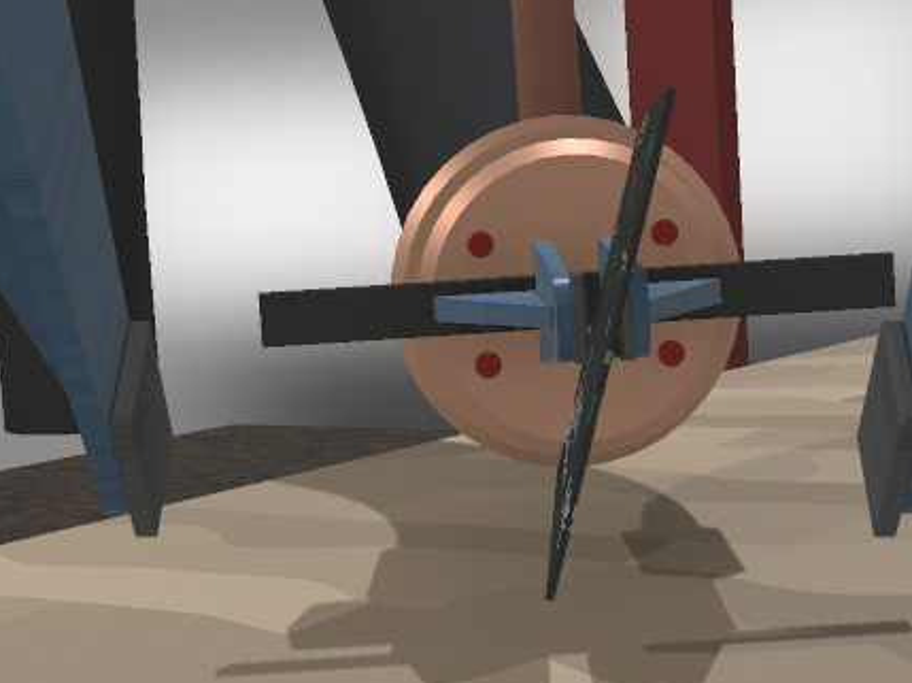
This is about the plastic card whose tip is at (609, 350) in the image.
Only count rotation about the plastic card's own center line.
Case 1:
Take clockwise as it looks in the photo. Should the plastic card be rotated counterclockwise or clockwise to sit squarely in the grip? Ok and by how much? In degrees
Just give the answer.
counterclockwise, 17°
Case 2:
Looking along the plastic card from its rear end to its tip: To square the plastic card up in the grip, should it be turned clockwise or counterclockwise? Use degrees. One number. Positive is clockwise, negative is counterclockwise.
17
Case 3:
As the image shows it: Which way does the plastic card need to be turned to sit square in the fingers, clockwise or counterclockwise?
counterclockwise
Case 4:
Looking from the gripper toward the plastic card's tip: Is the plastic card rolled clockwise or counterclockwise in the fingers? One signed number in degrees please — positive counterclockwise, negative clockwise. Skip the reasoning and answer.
17
